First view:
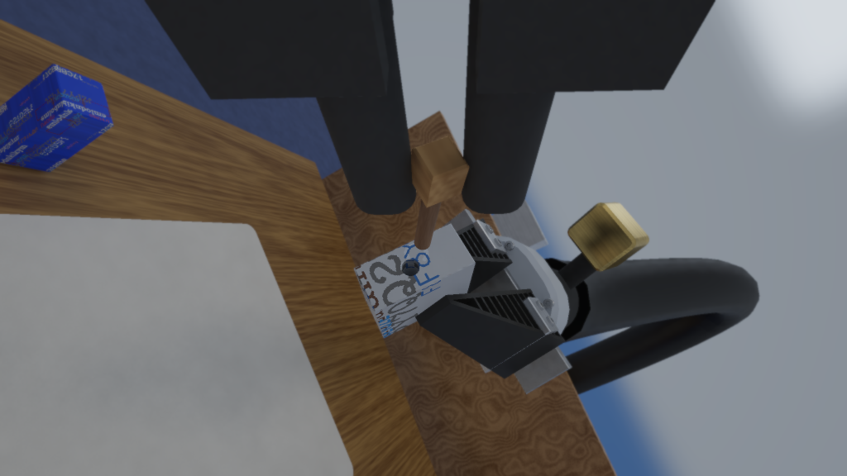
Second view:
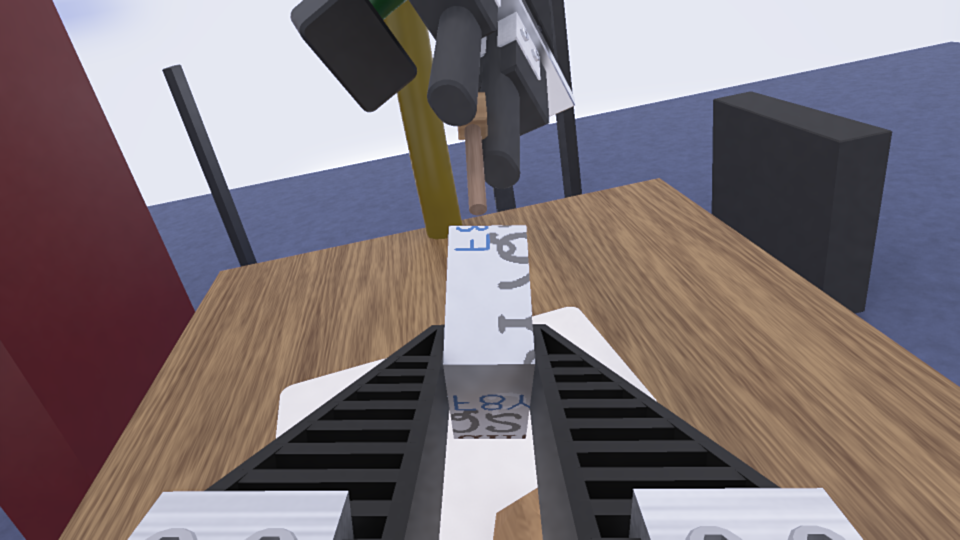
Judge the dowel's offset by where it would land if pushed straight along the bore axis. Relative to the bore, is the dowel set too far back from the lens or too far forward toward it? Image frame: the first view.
Too far forward toward the lens, 0.8 mm.
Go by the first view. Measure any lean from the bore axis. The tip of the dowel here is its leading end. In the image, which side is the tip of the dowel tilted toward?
Left
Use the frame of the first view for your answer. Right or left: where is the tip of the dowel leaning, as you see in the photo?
left
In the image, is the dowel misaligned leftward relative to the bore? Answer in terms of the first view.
No
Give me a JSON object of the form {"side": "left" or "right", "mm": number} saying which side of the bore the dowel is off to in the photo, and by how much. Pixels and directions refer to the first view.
{"side": "right", "mm": 3.5}
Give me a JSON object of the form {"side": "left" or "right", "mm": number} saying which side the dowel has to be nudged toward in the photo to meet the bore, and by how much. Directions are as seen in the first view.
{"side": "left", "mm": 3.5}
